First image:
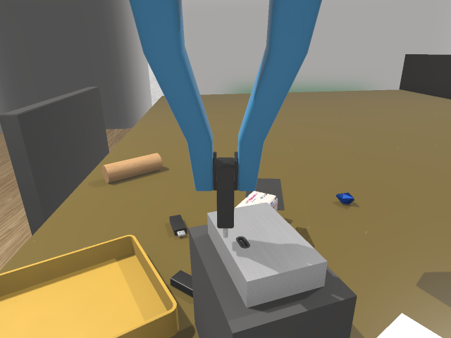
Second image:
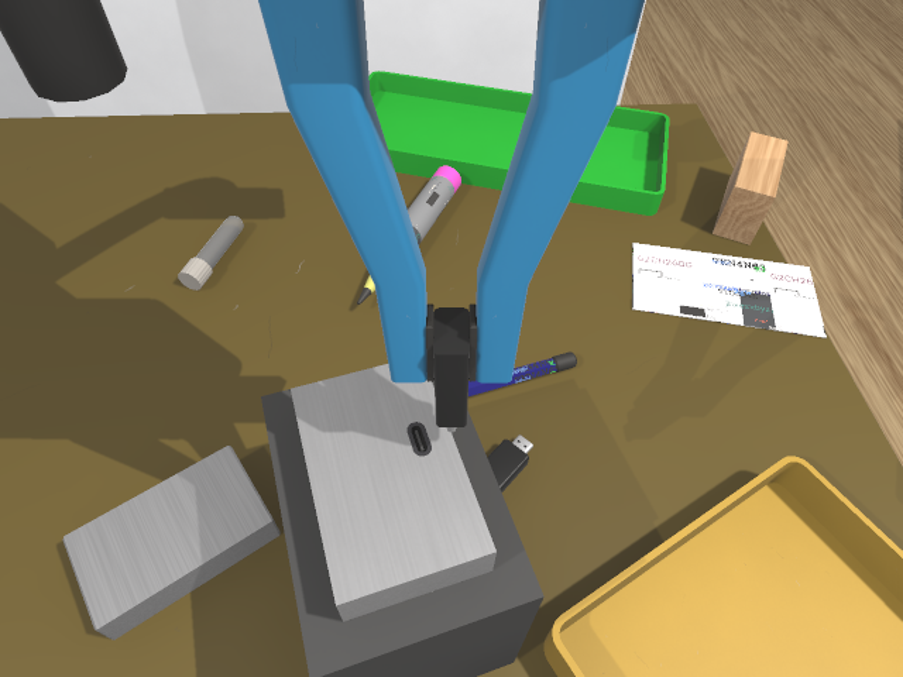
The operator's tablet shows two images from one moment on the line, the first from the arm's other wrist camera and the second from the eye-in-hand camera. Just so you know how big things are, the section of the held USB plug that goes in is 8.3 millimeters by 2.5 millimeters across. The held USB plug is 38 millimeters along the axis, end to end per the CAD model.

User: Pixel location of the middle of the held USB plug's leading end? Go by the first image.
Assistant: [225, 233]

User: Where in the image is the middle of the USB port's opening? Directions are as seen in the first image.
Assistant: [242, 242]

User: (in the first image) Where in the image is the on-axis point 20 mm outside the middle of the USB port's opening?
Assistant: [243, 207]

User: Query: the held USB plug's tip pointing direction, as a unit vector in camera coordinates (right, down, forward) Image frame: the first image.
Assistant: [0.00, 0.93, 0.37]

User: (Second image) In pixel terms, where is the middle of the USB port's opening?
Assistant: [419, 438]

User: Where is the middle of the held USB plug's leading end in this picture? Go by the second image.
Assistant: [451, 419]

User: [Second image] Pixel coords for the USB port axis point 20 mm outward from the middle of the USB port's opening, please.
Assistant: [417, 400]

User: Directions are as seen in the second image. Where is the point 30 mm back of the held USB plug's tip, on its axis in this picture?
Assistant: [451, 352]

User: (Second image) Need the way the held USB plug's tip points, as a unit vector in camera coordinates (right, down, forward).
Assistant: [0.00, 0.63, 0.78]

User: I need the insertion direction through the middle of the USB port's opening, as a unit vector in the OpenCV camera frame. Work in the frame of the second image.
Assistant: [-0.02, 0.62, 0.78]

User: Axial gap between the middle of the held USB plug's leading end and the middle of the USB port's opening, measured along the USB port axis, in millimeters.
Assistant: 6.8 mm

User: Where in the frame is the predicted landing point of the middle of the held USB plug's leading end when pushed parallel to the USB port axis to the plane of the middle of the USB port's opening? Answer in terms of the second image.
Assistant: [451, 432]

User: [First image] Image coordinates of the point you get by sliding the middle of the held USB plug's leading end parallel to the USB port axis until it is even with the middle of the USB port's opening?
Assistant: [225, 244]

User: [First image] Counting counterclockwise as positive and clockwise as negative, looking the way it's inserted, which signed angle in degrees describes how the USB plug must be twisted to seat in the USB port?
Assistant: 19°

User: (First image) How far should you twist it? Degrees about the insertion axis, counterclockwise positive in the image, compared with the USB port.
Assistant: +19

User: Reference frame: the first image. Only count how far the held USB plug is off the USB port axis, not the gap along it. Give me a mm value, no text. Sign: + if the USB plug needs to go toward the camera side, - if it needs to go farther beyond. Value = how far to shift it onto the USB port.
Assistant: -2.4

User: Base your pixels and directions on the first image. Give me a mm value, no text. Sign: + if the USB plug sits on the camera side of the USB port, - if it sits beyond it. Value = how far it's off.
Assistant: 2.4

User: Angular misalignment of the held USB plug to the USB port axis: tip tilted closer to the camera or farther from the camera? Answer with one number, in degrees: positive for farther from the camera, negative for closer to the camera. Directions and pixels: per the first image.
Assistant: 1

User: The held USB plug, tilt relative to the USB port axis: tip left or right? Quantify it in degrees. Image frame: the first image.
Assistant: left, 1°

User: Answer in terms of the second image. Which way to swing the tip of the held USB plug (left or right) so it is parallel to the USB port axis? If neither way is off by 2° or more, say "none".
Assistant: none
